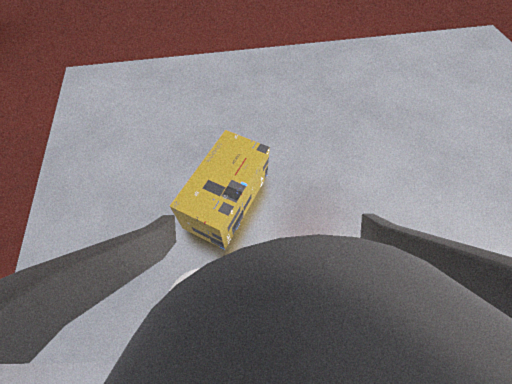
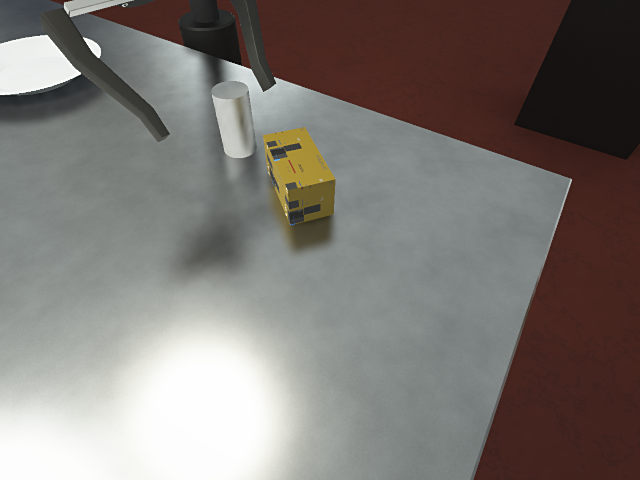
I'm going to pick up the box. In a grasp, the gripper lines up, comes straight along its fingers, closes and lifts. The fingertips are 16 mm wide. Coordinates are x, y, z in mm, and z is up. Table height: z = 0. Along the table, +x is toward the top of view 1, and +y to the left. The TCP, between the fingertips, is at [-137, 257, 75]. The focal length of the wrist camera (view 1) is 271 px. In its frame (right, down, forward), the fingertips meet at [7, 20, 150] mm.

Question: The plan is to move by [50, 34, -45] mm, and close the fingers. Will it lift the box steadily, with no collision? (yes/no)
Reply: yes
